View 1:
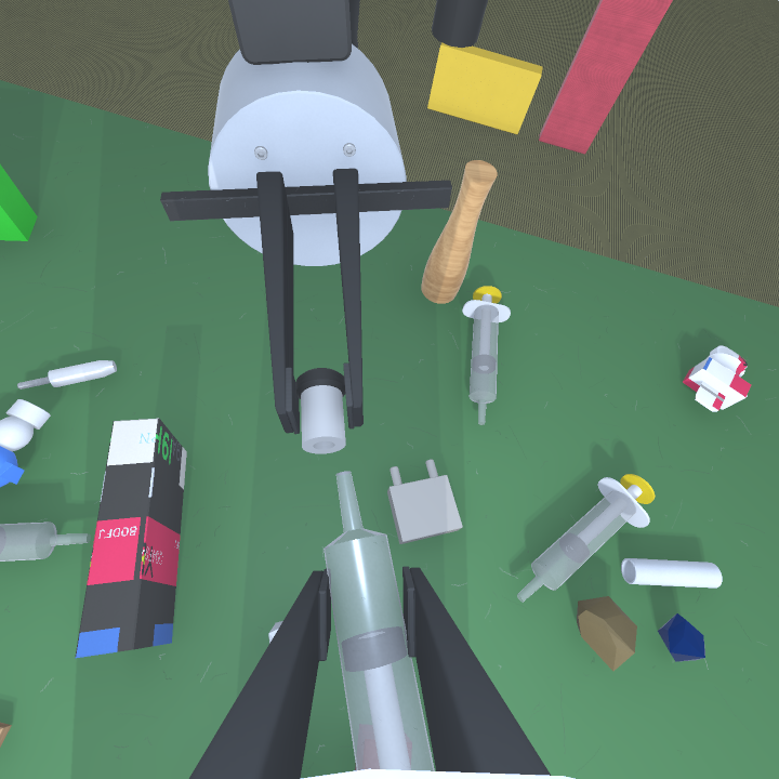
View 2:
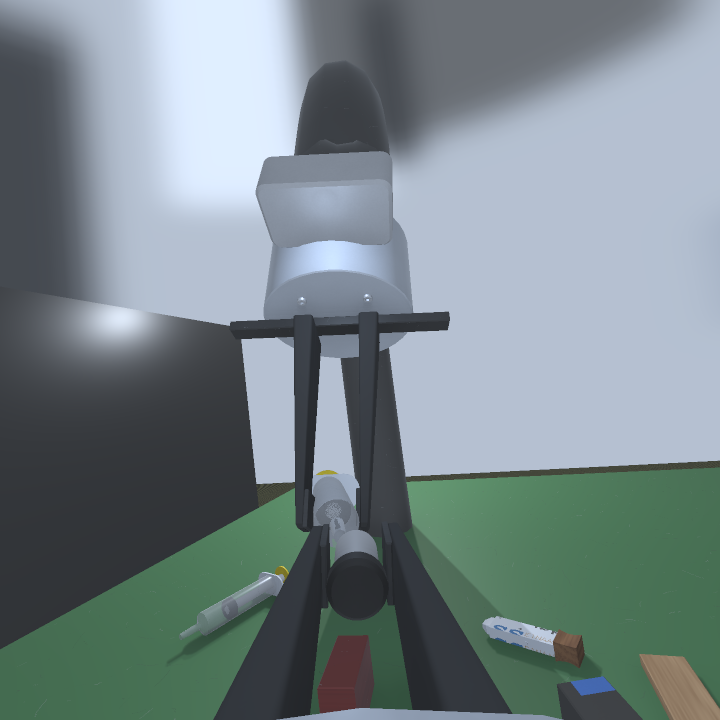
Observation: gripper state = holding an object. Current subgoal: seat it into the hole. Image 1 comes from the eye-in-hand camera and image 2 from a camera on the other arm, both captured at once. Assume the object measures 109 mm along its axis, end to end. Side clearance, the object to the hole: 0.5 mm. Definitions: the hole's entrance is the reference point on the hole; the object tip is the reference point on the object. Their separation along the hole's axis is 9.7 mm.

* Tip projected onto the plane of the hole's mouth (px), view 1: (341, 442)
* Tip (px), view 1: (343, 473)
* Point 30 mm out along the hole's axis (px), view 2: (355, 517)
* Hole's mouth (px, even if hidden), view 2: (356, 550)
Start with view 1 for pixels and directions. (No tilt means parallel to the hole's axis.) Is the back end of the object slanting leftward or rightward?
It slants rightward.
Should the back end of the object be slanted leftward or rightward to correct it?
It should be slanted leftward.
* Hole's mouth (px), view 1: (324, 445)
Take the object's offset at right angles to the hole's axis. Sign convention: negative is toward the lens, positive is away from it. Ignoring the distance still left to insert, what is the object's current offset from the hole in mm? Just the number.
-1.1
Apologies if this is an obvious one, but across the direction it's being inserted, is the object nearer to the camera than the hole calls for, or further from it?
nearer
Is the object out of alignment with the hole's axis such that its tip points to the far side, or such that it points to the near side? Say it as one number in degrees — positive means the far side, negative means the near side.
-7.2
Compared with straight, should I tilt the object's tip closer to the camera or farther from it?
Farther from the camera.
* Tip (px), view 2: (340, 536)
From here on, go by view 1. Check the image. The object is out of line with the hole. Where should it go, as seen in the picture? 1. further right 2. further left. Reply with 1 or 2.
2
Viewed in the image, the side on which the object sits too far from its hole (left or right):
Right
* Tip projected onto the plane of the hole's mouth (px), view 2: (339, 549)
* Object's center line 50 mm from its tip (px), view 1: (377, 666)
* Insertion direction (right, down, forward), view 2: [0.02, -0.03, -1.00]
